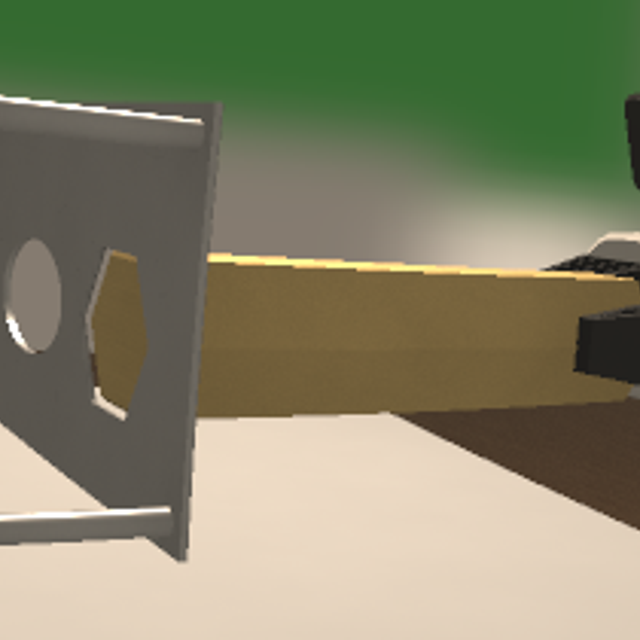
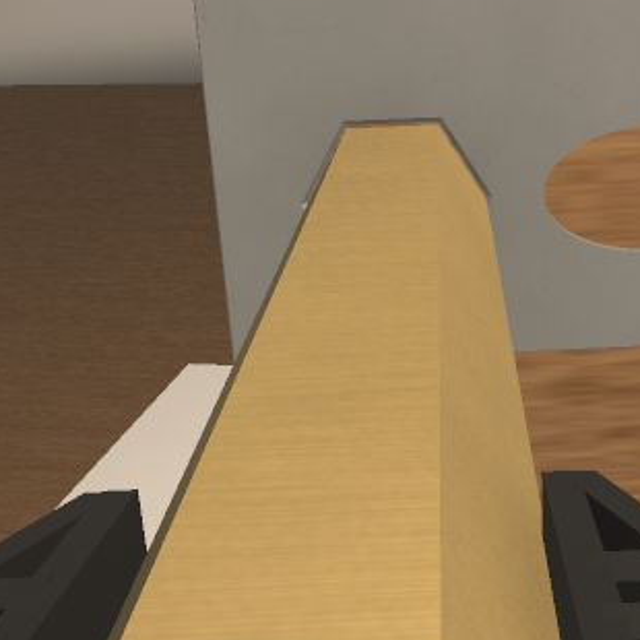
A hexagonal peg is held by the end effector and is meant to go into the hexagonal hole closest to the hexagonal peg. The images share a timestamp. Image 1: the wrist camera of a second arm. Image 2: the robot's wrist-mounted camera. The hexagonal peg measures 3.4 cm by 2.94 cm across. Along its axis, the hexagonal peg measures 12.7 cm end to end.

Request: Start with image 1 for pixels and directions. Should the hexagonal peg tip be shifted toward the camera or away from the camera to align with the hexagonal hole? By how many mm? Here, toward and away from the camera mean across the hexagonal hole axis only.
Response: 0.0 mm
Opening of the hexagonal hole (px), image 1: (119, 331)
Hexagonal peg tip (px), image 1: (120, 332)
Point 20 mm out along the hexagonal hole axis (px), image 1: (215, 334)
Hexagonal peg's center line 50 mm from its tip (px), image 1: (346, 335)
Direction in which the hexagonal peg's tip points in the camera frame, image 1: [-0.78, -0.09, -0.62]
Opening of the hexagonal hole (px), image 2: (396, 200)
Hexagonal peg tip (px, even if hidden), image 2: (396, 200)
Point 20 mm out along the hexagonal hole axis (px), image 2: (391, 235)
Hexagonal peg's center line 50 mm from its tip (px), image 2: (380, 308)
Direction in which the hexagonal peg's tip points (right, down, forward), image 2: [-0.02, -0.26, 0.97]
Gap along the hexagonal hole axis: 0.1 mm
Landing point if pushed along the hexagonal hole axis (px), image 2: (396, 200)
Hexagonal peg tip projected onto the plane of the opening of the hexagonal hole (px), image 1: (119, 331)
